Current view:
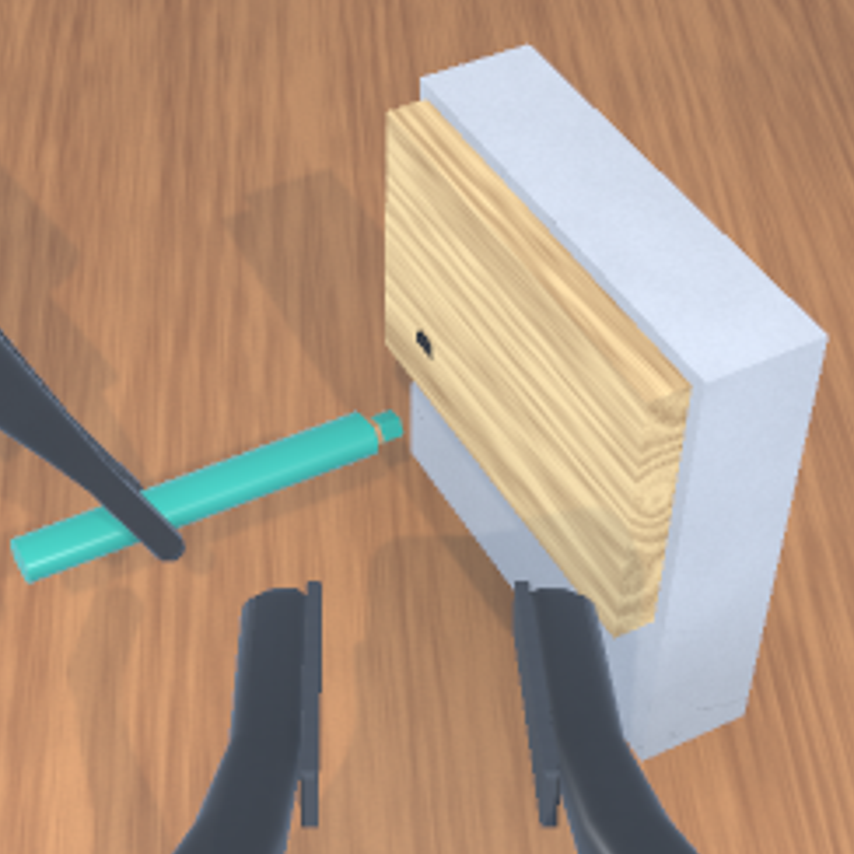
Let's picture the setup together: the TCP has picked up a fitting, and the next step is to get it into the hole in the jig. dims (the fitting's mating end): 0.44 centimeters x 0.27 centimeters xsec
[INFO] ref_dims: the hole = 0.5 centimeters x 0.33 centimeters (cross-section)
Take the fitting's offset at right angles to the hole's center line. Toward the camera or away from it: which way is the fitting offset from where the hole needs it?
Away
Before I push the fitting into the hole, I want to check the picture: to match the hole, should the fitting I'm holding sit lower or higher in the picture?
higher
